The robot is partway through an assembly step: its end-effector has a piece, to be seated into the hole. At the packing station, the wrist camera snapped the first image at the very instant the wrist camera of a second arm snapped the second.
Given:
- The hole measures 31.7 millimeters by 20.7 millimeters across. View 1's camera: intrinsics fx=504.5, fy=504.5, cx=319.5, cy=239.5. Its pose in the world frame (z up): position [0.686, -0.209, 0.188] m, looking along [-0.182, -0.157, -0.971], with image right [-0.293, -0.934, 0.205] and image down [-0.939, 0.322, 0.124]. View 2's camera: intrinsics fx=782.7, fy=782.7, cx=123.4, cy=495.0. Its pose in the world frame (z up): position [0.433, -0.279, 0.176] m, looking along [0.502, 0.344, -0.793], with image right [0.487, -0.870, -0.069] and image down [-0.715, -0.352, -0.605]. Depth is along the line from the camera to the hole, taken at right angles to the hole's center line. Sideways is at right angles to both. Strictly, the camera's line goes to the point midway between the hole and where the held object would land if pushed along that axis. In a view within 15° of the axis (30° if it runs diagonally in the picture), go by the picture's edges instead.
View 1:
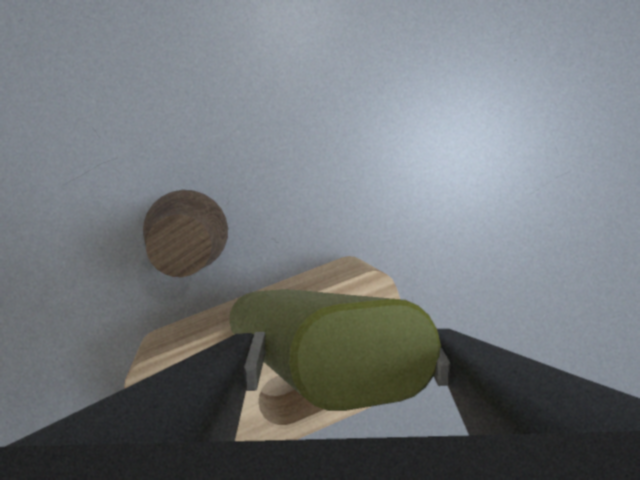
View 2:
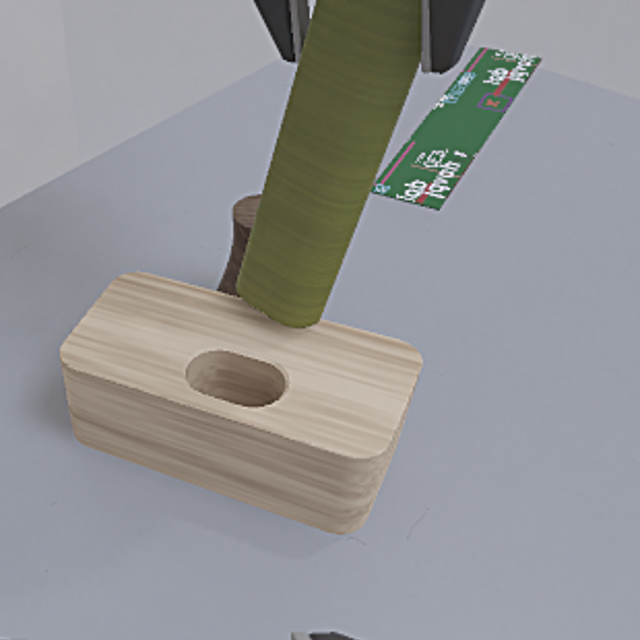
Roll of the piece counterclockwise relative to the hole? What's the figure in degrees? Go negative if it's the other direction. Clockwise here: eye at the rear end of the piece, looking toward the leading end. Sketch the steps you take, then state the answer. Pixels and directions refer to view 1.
Across its leading end, its midline runs from (269, 293) to (272, 340)
Matched to the hole, that would run from (262, 295) to (279, 338)
So it's rolled about 17° clockwise
So: -17

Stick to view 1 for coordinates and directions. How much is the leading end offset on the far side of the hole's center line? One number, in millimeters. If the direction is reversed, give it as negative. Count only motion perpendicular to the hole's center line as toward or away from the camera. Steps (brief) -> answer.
View 1: leading end at (270, 317), hole at (298, 395)
View 2: leading end at (277, 303), hole at (235, 375)
Let g be the gap along the axis, d the offset away from view 1's camera, and s the offset to the right in view 1
s ≈ 1.0 mm
In view 1 it looks -29.5 mm out along the axis: 0.44 g + 0.9 d - 0.01 s = -29.5
In view 2 it looks 23.9 mm out along the axis: 0.72 g - 0.66 d - 0.23 s = 23.9
Solving: g = 2.4 mm, d = -33.9 mm
So: -33.9

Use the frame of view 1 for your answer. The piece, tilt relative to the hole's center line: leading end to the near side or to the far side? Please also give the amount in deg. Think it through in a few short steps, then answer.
Leading end at (270, 317)
50 mm back along its center line: (306, 330)
If it were straight, that would be at (291, 367)
The difference has a component of 26.1 px to the near side
At about 3.48 px/mm, that's 26.1 / 3.48 = 7.5 mm
Its rear end leans asin(7.5 / 50) = 9° that way, so its leading end points to the far side
So: 9 degrees to the far side

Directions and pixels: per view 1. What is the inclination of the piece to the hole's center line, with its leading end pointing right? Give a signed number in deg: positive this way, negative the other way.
-9
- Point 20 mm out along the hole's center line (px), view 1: (308, 419)
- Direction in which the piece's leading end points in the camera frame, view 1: [-0.29, 0.07, 0.95]
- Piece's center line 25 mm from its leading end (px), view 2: (300, 234)
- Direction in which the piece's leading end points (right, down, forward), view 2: [-0.13, 0.65, 0.75]
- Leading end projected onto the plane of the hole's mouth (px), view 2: (276, 309)
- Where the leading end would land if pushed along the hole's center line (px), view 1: (270, 315)
